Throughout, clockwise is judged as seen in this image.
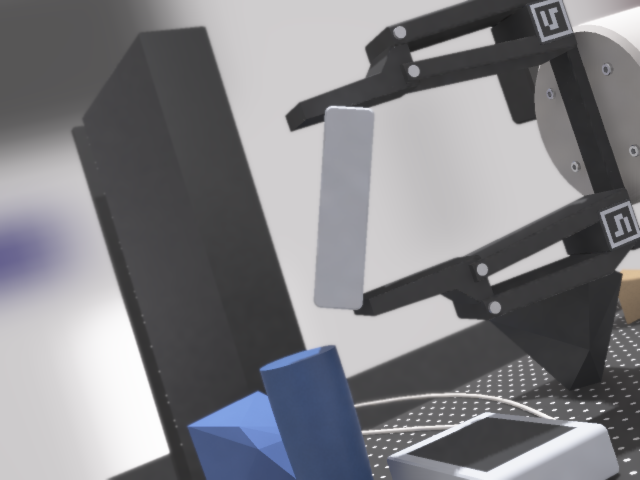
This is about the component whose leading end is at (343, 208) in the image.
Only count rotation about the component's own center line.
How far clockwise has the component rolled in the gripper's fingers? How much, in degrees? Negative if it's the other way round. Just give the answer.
22.9
